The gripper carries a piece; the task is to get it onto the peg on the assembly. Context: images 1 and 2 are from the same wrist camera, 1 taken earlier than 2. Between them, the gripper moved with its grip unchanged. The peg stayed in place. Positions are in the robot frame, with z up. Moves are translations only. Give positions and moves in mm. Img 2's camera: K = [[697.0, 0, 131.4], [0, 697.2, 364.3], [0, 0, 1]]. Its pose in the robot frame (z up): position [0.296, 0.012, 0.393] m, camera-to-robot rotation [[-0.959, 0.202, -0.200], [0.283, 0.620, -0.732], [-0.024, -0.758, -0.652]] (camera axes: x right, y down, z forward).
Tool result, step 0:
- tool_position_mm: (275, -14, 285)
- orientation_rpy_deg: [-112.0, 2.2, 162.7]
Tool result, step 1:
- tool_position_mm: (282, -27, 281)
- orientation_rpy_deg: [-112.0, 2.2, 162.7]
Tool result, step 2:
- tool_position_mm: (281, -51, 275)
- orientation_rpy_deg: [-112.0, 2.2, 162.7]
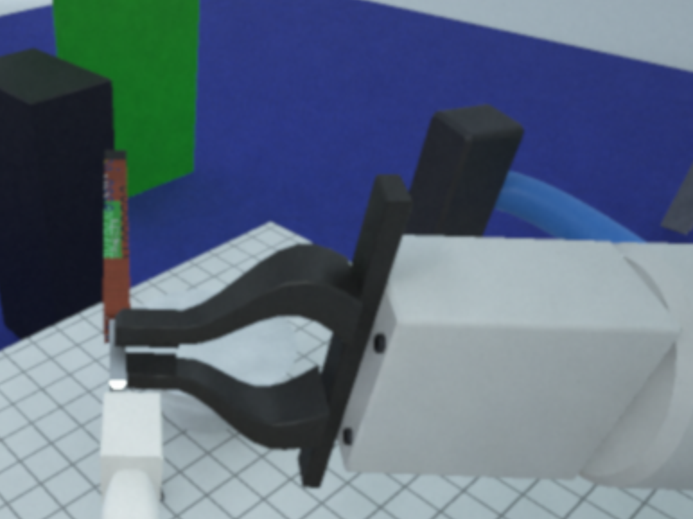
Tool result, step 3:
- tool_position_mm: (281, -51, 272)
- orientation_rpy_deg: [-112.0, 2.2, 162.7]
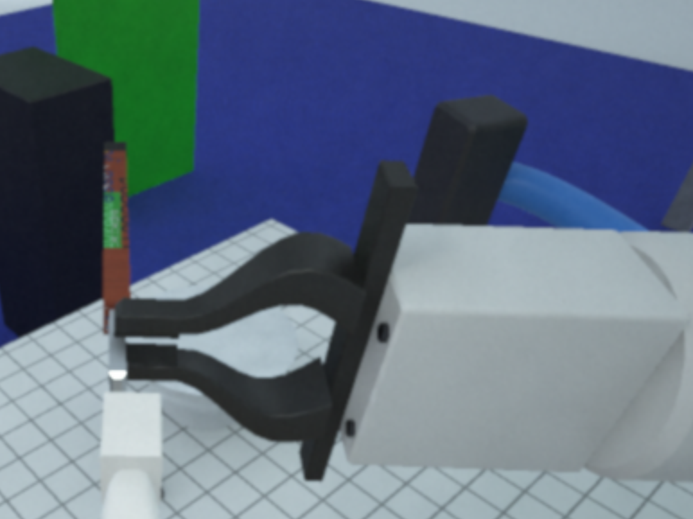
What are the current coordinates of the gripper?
(281, -51, 272)
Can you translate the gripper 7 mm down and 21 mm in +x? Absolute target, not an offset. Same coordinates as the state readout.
(302, -51, 265)
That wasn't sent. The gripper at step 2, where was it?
(281, -51, 275)
